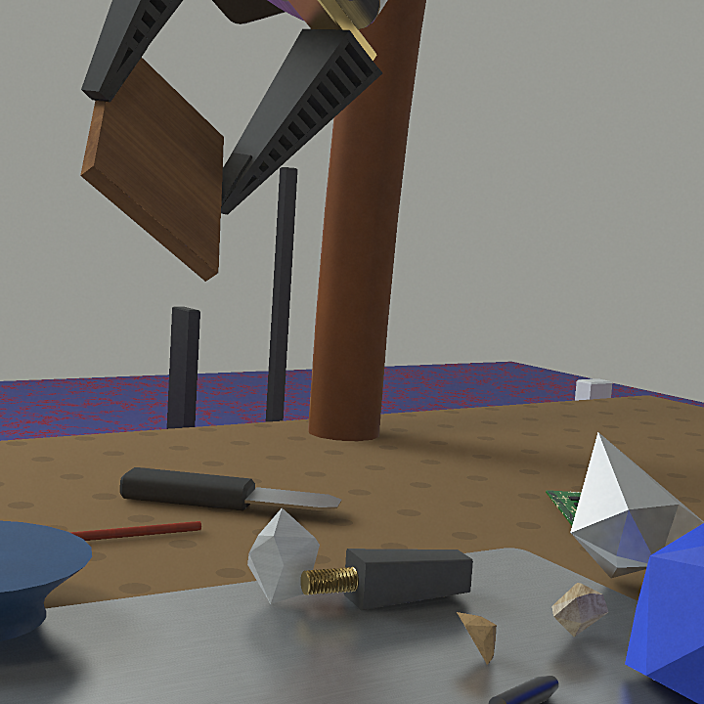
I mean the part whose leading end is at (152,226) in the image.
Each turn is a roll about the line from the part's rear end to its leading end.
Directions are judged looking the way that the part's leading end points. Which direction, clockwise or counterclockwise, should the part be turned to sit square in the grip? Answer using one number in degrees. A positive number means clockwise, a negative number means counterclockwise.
-4.7
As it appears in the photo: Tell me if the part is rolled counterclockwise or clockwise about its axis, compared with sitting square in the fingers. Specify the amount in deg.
4.7 deg counterclockwise
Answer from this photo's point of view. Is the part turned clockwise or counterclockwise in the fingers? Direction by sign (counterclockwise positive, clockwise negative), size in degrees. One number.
4.7
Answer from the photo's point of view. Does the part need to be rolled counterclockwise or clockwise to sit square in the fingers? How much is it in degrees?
4.7 deg clockwise
